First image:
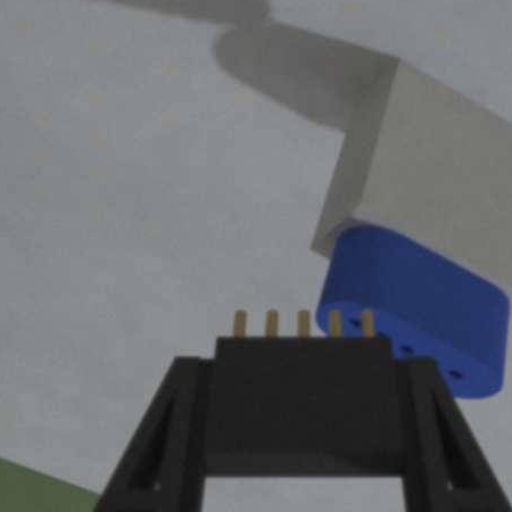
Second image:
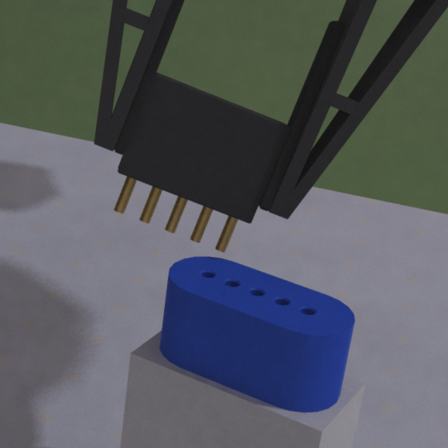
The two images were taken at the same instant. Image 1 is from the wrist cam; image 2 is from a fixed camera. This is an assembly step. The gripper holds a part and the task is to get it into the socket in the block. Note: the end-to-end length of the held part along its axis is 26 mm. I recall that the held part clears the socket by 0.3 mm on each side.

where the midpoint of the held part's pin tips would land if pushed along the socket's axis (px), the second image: (167, 251)
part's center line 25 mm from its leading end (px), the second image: (219, 106)
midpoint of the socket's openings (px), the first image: (405, 350)

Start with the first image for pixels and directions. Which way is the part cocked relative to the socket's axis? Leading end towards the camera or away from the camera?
away

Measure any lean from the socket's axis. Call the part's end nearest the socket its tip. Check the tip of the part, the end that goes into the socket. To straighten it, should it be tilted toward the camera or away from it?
Toward the camera
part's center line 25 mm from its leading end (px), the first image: (303, 455)
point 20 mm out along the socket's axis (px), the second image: (272, 189)

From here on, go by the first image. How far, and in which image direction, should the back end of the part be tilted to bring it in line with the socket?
14° to the left

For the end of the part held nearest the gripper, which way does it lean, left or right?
right

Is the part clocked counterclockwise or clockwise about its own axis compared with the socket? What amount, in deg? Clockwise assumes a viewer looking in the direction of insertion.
counterclockwise, 29°

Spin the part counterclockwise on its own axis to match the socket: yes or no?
no
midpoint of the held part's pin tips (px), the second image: (169, 231)

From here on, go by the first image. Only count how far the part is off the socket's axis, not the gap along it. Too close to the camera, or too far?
Too close.

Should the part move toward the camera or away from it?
away
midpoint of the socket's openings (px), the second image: (256, 291)
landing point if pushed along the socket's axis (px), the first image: (310, 291)
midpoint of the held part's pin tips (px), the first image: (303, 313)

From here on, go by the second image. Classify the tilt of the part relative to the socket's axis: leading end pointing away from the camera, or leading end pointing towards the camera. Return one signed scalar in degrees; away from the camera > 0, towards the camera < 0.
-16

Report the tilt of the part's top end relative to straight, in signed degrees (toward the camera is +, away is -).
-16°
